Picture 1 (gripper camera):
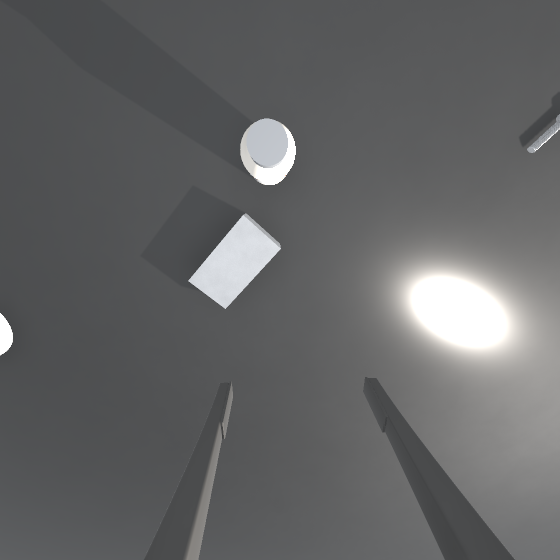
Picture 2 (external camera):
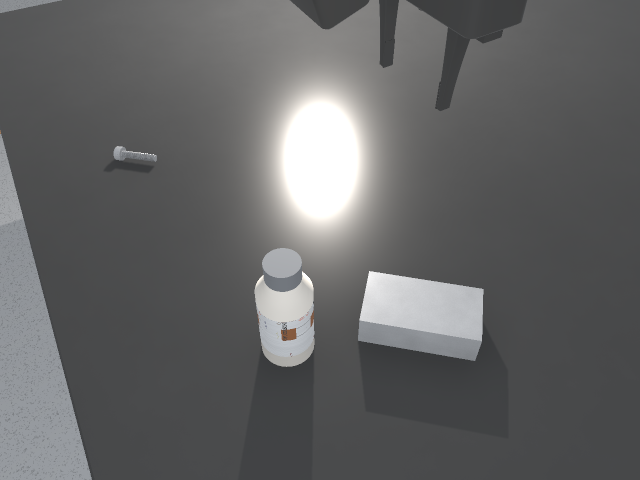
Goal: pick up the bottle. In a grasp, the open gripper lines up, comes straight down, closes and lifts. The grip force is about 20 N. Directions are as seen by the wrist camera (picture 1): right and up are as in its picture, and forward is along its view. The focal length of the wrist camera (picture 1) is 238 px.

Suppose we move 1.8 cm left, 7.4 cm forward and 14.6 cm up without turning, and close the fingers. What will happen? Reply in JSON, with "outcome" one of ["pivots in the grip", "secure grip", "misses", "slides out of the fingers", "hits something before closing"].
{"outcome": "secure grip"}

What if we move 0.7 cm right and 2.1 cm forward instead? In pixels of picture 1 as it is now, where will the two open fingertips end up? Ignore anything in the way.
[253, 369] and [362, 366]
